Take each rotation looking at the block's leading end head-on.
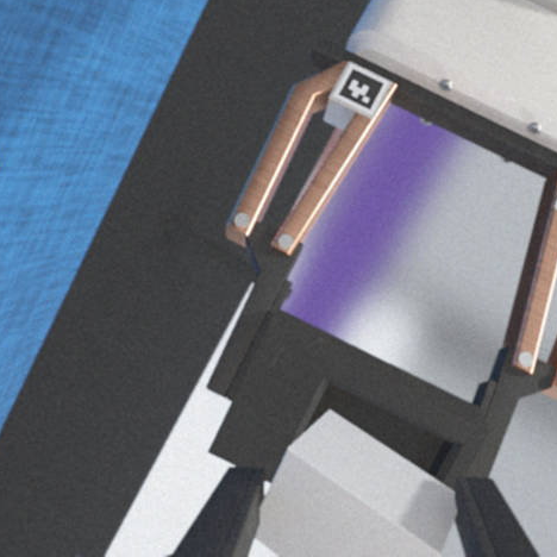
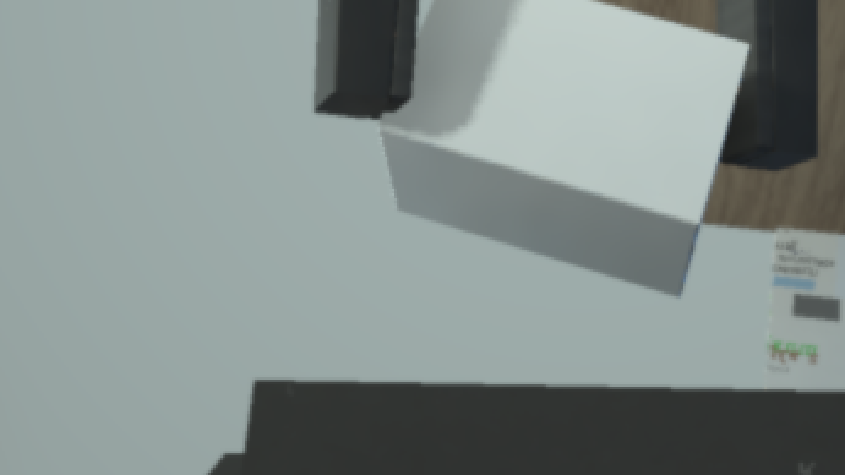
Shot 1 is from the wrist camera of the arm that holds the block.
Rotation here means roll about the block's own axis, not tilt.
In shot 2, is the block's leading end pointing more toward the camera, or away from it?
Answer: Toward

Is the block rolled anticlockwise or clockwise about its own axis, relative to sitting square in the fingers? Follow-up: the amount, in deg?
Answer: 24° anticlockwise

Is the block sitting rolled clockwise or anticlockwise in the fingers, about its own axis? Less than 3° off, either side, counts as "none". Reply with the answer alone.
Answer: Anticlockwise

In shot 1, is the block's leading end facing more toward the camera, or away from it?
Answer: Away
